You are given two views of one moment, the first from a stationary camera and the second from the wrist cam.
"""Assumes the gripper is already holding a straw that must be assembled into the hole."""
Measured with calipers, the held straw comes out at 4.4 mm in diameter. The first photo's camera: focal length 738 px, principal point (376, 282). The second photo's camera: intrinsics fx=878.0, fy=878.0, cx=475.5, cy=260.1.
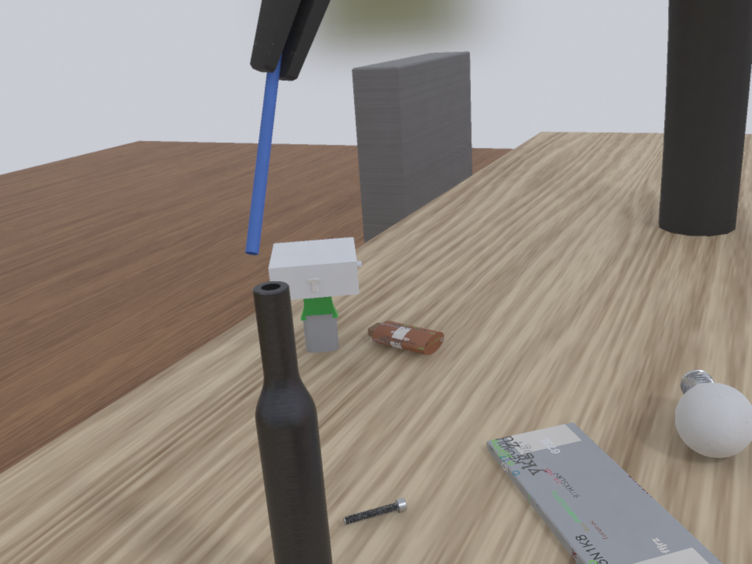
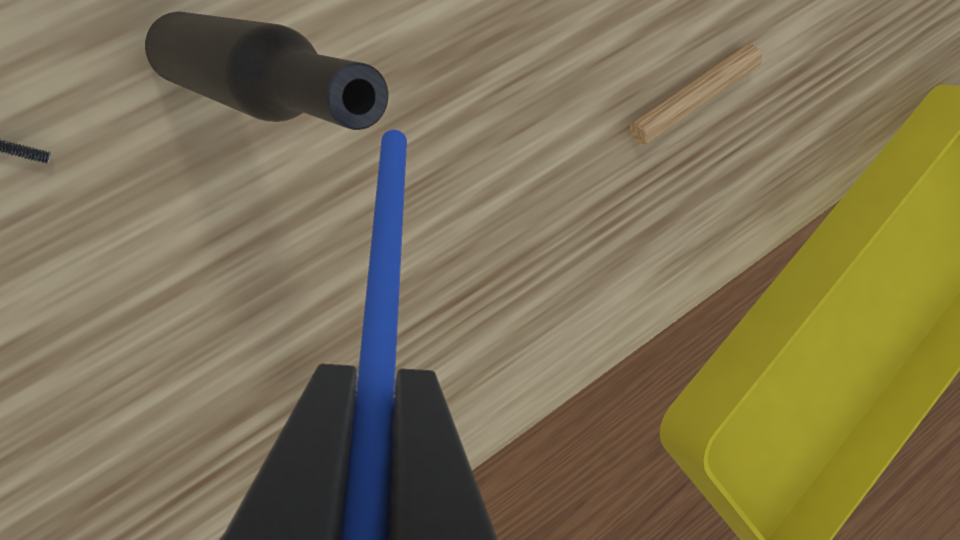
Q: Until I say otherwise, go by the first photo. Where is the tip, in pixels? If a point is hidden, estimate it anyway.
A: (251, 253)
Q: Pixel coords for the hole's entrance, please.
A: (270, 286)
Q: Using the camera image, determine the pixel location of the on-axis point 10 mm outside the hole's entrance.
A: (267, 257)
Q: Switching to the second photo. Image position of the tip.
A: (394, 141)
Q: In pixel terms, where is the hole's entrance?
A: (359, 96)
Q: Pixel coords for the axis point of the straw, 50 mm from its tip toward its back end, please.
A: (379, 332)
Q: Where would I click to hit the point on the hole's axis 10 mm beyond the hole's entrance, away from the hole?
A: (382, 103)
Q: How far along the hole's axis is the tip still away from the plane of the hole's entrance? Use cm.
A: 1.06 cm
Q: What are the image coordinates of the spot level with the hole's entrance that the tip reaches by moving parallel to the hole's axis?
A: (368, 132)
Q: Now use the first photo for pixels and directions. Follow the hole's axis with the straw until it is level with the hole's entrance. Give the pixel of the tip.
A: (255, 283)
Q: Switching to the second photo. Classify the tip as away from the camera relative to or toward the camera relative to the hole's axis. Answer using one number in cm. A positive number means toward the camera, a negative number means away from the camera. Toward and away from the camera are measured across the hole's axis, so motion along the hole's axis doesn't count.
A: -0.38
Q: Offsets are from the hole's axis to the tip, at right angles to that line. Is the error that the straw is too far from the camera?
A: Yes
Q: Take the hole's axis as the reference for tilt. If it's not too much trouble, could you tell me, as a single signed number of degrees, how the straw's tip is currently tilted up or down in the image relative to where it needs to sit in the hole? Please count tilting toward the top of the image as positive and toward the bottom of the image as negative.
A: +26.8°
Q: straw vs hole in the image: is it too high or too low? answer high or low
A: low
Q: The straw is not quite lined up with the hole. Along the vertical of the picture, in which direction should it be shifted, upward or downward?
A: Upward
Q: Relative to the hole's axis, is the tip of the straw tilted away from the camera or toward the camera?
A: away
